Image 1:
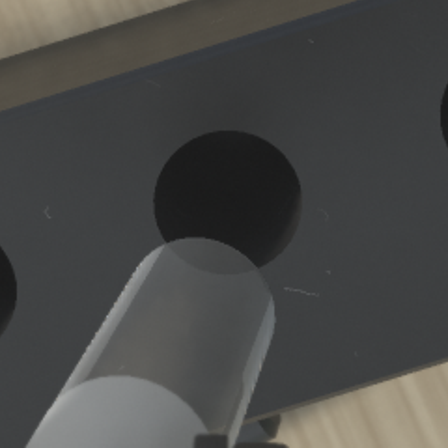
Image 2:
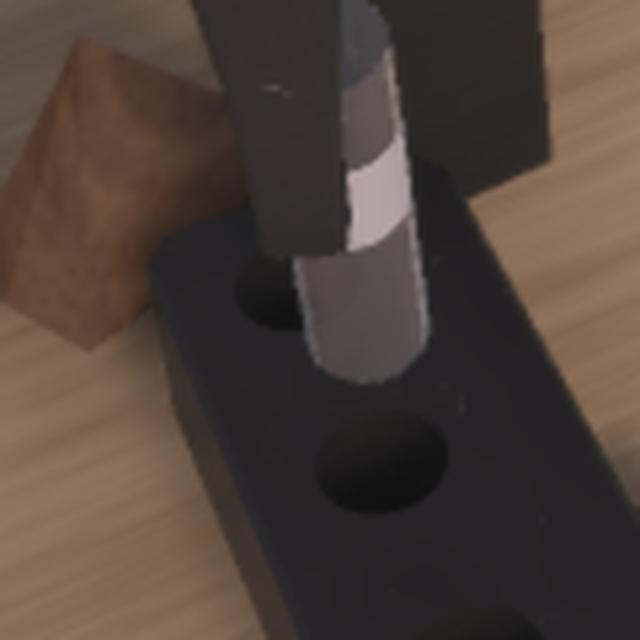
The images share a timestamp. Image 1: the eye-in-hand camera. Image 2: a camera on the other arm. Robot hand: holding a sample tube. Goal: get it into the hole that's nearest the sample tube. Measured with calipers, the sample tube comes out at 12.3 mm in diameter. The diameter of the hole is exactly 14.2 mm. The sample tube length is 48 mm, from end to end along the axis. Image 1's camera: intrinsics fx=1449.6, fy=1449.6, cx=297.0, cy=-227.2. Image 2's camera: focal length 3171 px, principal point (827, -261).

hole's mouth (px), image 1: (227, 202)
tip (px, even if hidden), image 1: (202, 306)
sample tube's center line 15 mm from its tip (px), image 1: (158, 399)
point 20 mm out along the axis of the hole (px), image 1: (220, 295)
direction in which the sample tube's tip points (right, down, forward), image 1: [0.14, -0.08, 0.99]
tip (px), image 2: (369, 336)
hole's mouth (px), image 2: (381, 461)
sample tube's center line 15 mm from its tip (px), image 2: (355, 250)
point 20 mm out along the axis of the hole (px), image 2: (364, 331)
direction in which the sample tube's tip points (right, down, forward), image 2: [-0.01, 0.70, 0.72]
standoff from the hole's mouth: 20.8 mm
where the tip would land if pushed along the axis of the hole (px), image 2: (387, 471)
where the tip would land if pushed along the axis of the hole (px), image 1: (212, 208)
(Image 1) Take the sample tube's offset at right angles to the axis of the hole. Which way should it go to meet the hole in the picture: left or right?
Right
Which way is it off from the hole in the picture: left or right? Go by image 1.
Left
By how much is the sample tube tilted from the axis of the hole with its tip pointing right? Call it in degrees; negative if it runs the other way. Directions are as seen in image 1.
9
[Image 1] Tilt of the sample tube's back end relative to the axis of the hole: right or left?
left
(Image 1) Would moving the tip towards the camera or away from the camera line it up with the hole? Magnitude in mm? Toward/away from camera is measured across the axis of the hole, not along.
towards, 0.7 mm
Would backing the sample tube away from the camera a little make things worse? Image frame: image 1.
Yes
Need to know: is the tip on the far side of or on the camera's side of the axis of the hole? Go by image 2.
camera's side
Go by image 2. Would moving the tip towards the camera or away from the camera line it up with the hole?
away
